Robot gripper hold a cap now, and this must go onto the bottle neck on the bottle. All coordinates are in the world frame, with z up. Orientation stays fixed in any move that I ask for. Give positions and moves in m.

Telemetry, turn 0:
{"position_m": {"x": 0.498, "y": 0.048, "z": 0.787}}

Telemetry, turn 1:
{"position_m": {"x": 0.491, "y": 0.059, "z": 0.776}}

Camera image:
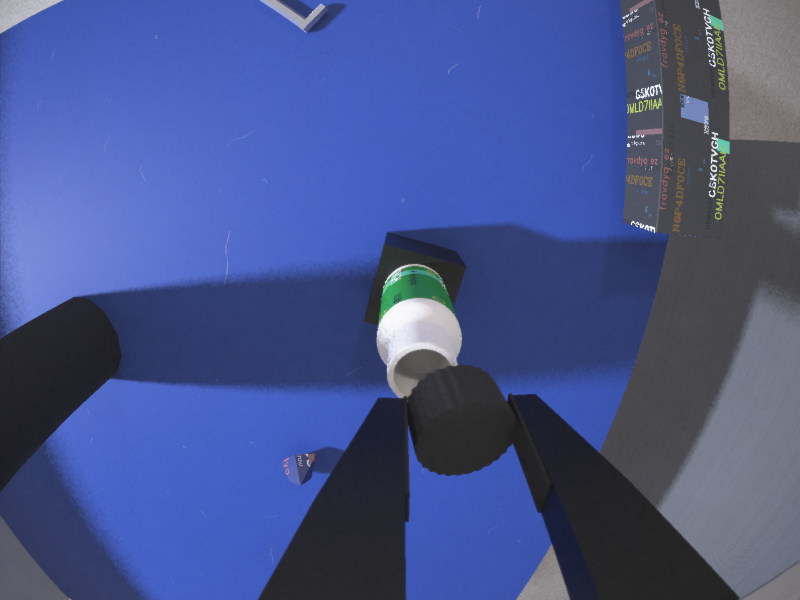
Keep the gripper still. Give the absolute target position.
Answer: {"x": 0.491, "y": 0.059, "z": 0.776}
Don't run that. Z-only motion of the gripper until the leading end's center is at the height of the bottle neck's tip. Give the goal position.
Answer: {"x": 0.491, "y": 0.059, "z": 0.767}
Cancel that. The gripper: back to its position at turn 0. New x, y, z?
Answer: {"x": 0.498, "y": 0.048, "z": 0.787}
